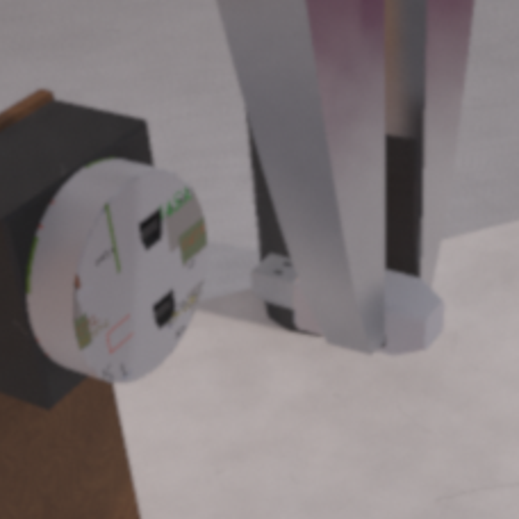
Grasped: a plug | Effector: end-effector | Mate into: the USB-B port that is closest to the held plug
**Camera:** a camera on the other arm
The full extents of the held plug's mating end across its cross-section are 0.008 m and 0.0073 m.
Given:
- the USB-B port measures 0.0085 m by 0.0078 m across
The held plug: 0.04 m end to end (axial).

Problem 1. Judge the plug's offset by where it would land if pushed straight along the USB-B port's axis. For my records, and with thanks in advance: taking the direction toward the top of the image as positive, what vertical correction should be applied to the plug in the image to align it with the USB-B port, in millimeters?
+3 mm
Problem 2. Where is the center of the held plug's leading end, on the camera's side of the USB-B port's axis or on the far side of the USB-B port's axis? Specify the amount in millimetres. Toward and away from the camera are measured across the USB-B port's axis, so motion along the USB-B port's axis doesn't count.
5 mm to the camera's side
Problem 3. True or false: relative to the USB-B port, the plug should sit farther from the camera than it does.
True
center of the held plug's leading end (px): (261, 277)
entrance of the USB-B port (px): (151, 230)
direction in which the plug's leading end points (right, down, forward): [-0.86, -0.29, 0.43]
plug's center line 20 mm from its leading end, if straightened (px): (343, 300)
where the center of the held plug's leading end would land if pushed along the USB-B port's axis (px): (135, 242)
